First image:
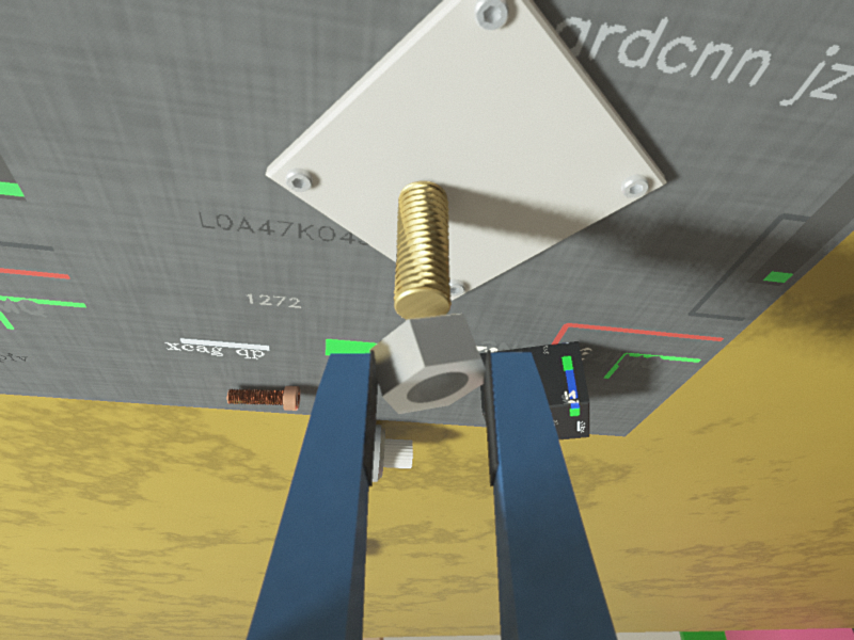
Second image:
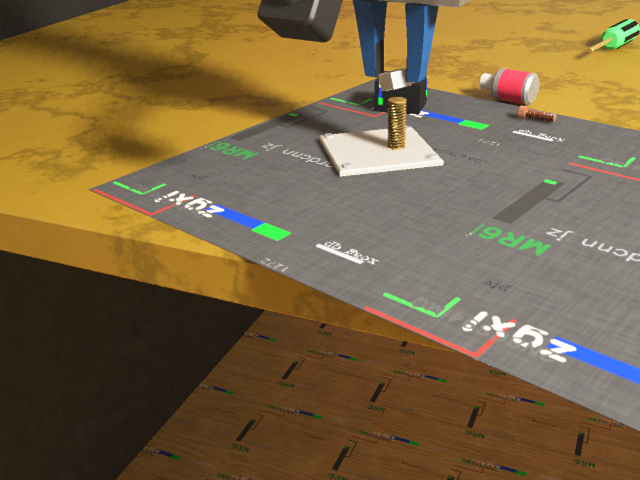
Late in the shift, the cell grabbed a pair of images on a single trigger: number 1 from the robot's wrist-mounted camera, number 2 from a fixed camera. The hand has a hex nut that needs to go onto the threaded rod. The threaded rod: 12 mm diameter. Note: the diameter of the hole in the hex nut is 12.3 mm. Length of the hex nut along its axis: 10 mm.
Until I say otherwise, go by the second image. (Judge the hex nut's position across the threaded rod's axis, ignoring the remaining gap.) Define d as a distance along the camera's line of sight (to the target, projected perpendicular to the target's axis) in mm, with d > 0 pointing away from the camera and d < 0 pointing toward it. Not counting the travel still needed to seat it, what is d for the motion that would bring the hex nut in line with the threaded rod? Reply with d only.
-1.0
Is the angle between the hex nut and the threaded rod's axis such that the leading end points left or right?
right
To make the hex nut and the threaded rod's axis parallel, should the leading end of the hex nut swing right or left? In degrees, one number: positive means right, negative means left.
-13.0
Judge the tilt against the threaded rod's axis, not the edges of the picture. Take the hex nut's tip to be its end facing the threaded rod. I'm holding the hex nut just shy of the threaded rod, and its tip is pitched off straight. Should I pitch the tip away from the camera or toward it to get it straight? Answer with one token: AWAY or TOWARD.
AWAY
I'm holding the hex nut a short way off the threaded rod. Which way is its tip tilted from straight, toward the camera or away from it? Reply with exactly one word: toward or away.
toward
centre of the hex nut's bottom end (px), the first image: (422, 342)
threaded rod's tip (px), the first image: (422, 307)
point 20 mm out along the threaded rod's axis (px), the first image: (422, 395)
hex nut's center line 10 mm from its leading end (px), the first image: (437, 386)
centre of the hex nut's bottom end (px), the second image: (398, 87)
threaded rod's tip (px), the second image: (397, 99)
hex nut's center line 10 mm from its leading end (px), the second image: (394, 71)
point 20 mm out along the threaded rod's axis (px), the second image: (397, 68)
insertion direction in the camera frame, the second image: [0.03, 0.88, 0.47]
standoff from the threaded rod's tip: 7.7 mm
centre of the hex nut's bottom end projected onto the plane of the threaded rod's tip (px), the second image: (397, 99)
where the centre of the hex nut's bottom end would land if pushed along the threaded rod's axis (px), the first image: (422, 310)
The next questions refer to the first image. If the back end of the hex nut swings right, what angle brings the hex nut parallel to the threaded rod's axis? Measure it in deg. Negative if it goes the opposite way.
-16.9
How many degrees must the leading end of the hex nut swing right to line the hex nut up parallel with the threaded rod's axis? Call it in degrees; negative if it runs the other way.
16.9
